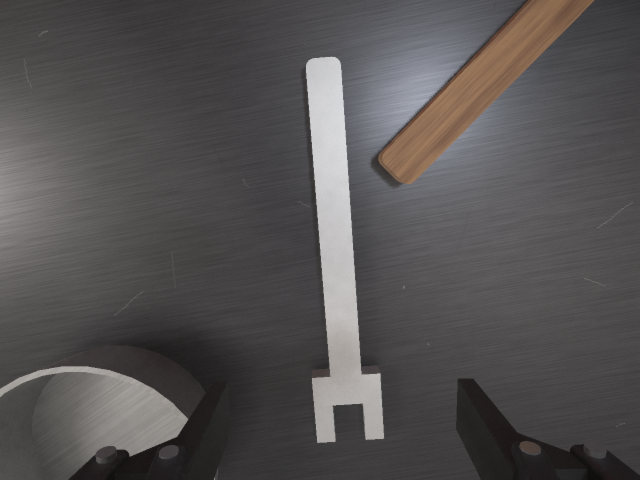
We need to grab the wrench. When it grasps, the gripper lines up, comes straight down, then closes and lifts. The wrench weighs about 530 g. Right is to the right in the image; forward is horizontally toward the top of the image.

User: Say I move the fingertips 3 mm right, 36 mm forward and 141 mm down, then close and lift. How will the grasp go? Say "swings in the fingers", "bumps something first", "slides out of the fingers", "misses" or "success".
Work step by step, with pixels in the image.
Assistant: Open fingertips: (280, 233) and (398, 231)
Their height above the table: 6 mm
Way in: clear.
The fingers overlap it by 6 mm from their tips.
Width at the pads: 20 mm
Once gripped, the pads press on it head-on.
Weight: about 530 g
Center of mass: (338, 278), 30 mm horizontally from the middle of where it's gripped
The pads can hold that.
Answer: success

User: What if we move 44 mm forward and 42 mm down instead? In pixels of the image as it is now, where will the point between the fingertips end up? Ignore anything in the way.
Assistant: (339, 249)

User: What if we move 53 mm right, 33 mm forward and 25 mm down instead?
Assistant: (484, 288)
